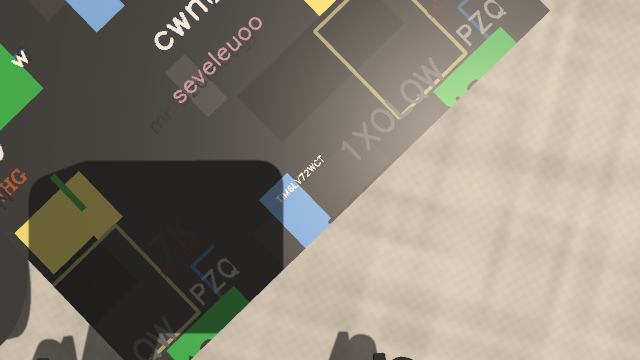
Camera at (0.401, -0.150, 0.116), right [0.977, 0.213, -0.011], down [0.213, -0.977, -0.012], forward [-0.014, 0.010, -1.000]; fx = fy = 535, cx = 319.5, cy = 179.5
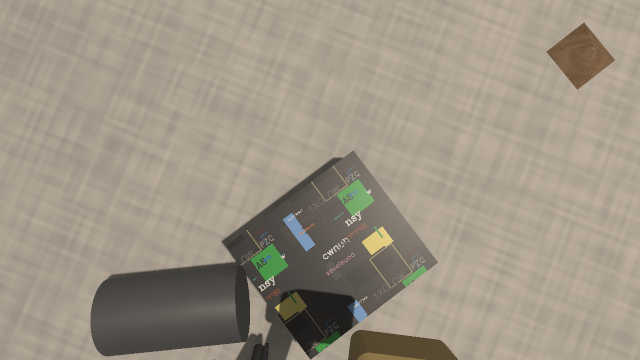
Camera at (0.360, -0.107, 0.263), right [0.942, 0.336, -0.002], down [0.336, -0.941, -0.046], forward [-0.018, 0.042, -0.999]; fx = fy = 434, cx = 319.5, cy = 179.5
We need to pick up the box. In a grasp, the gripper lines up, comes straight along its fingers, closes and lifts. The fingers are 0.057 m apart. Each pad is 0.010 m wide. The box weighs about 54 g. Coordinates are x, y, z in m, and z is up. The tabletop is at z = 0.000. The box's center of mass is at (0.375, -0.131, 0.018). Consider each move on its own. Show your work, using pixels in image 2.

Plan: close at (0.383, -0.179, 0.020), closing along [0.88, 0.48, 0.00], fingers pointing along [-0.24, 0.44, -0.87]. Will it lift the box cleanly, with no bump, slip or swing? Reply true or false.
Open fingertips: (264, 344) and (367, 328)
Their height above the table: 0.020 m
Way in: clear.
The fingers overlap it by 0.016 m from their tips.
They meet a corner or a slope.
That's too steep for friction to hold.
Answer: false

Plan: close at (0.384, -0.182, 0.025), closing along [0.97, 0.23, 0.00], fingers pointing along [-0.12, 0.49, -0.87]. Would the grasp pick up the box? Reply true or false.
Open fingertips: (263, 339) and (368, 351)
Their height above the table: 0.025 m
Way in: clear.
The fingers overlap it by 0.011 m from their tips.
They meet a corner or a slope.
That's too steep for friction to hold.
Answer: false
